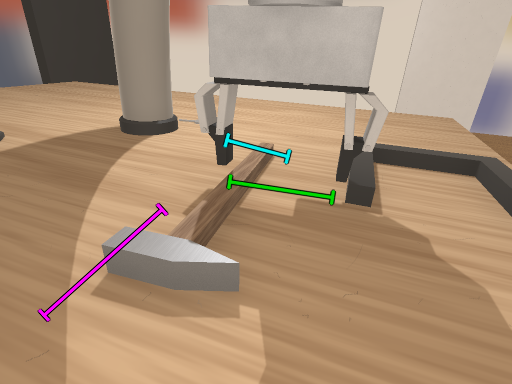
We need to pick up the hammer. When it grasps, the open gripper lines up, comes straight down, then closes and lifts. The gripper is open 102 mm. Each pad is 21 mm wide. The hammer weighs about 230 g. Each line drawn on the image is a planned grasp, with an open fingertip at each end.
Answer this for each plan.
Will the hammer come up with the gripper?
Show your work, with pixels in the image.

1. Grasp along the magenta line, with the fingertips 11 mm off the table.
Open fingertips: (44, 315) and (162, 209)
Way in: clear.
The fingers overlap it by 10 mm from their tips.
Width at the pads: 20 mm
Once gripped, the pads press on it head-on.
Weight: about 230 g
Center of mass: (181, 240), 35 mm horizontally from the middle of where it's gripped
The pads can hold that.
Answer: Yes.
